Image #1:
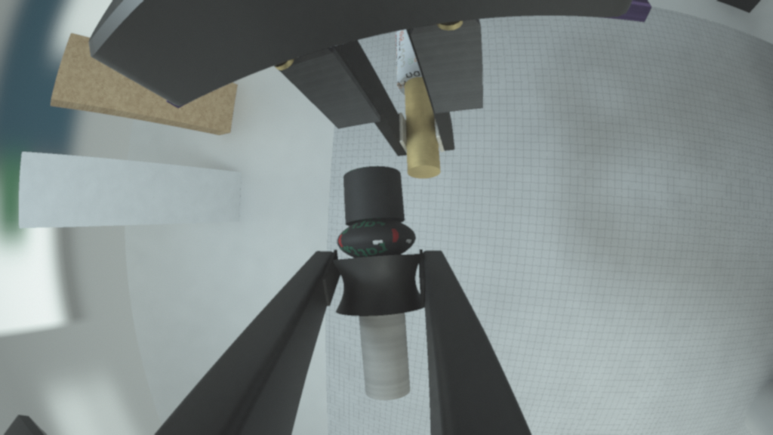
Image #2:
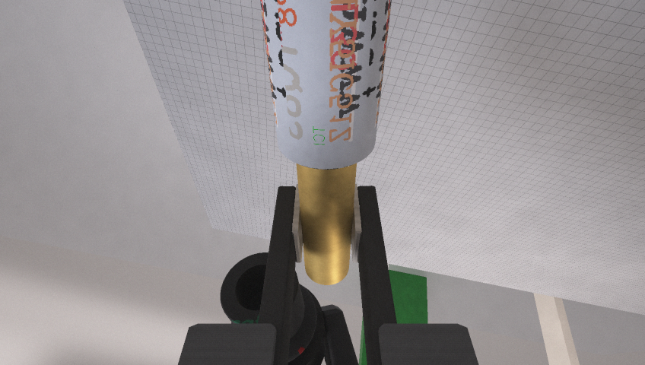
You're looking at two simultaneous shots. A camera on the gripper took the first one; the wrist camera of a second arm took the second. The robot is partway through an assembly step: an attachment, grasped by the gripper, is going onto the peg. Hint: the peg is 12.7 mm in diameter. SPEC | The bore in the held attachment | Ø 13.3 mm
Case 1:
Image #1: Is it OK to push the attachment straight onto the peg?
Not yet. Tilt the attachment's tail end 4 degrees to the left and 6 degrees nearer to the camera, pivoting on its leading end. Shift the attachment 19.7 mm to the right and 1.1 mm further from the camera. Then slide it straight on.
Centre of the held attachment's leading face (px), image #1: [372, 175]
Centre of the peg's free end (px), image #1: [424, 172]
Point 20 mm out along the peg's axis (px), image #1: [426, 223]
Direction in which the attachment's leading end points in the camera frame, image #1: [-0.07, -0.98, 0.18]
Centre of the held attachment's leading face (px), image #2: [259, 286]
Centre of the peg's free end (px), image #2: [326, 265]
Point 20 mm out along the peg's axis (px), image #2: [327, 300]
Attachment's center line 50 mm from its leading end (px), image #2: [285, 342]
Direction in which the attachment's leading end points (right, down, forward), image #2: [-0.06, -0.68, -0.73]
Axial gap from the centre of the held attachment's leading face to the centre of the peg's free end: 1.4 mm
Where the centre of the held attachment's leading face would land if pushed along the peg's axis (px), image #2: [258, 283]
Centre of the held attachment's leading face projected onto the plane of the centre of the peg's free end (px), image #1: [372, 171]
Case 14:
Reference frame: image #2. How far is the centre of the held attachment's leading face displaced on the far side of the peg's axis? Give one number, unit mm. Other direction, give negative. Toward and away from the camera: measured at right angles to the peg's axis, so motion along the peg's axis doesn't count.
-2.3
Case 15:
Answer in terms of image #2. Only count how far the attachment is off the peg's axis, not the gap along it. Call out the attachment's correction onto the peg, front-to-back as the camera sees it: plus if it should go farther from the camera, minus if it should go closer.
+2.3 mm
